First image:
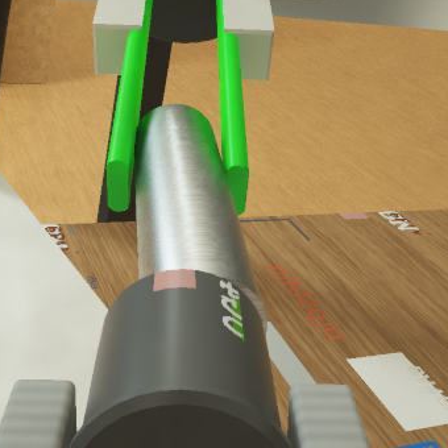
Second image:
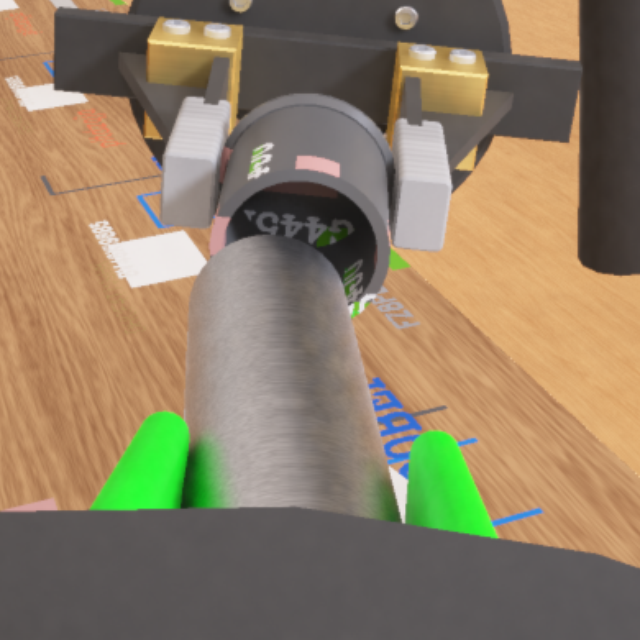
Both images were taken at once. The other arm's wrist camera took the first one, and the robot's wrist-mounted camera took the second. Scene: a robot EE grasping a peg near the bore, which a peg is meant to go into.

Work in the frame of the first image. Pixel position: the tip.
[204, 329]
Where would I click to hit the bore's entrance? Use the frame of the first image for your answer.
[183, 343]
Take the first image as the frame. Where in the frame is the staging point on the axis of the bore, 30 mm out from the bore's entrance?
[184, 252]
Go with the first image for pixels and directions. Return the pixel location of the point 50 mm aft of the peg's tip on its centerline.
[181, 189]
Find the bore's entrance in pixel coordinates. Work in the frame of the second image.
[299, 253]
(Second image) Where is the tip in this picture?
[267, 309]
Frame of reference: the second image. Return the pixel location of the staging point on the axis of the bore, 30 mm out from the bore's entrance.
[290, 351]
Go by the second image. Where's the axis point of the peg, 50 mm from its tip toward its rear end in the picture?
[285, 483]
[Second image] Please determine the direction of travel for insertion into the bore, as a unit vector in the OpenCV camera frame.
[0.02, -0.43, 0.90]
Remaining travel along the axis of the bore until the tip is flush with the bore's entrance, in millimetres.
10.4 mm
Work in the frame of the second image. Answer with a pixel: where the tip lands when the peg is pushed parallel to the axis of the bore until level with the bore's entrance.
[272, 277]
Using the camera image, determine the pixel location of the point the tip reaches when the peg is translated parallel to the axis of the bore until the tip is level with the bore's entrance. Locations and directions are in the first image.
[205, 367]
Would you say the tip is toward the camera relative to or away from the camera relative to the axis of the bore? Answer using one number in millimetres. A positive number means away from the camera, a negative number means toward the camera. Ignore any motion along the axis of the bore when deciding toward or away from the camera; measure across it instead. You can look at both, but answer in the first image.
4.5
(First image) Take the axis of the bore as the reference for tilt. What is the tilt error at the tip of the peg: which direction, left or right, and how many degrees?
Right, 5°
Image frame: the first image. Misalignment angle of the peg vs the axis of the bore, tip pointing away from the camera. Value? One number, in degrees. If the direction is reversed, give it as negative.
6
